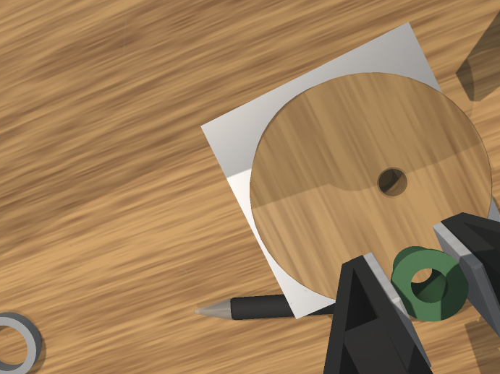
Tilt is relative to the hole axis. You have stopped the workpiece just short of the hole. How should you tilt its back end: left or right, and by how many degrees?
Right, 8°
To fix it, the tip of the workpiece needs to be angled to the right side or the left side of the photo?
It needs to be angled to the left side.
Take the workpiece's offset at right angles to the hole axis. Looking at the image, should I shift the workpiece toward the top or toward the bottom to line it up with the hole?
Shift it toward the top of the image.
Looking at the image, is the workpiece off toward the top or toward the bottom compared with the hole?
It's off toward the bottom of the image.
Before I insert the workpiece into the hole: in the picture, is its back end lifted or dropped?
Lifted
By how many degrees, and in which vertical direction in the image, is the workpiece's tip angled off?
7° down
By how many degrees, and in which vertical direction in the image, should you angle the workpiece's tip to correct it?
7° up
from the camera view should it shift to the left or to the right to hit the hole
to the right
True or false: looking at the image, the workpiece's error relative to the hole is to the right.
False
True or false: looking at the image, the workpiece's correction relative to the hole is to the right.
True
